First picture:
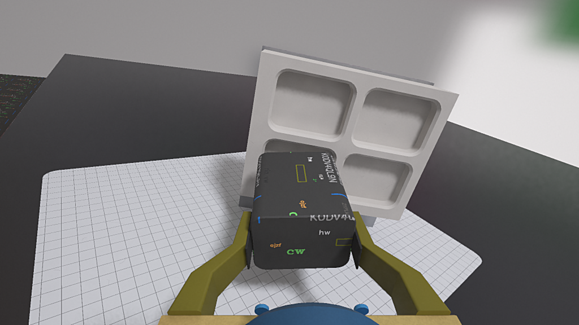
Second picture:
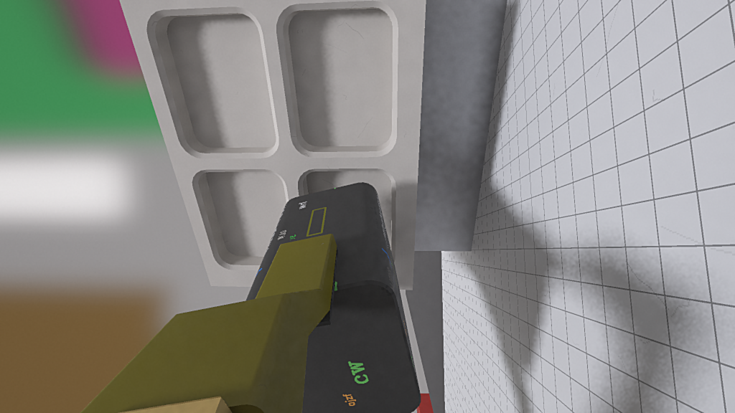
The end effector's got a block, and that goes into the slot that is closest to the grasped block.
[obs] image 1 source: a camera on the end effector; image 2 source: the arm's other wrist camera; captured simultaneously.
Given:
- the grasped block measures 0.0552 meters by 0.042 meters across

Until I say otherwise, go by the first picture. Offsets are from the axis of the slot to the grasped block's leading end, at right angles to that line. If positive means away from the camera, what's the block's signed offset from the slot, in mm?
-2 mm
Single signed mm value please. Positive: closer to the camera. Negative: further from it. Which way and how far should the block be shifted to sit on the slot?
-2
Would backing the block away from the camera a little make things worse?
No
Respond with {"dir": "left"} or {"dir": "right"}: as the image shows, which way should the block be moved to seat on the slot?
{"dir": "right"}
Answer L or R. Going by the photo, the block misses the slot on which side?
L
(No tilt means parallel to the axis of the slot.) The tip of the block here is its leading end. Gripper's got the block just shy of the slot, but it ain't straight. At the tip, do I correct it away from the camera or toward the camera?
Away
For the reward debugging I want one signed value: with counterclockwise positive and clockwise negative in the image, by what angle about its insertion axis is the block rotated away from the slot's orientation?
11°
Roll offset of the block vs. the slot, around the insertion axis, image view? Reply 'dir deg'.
ccw 11
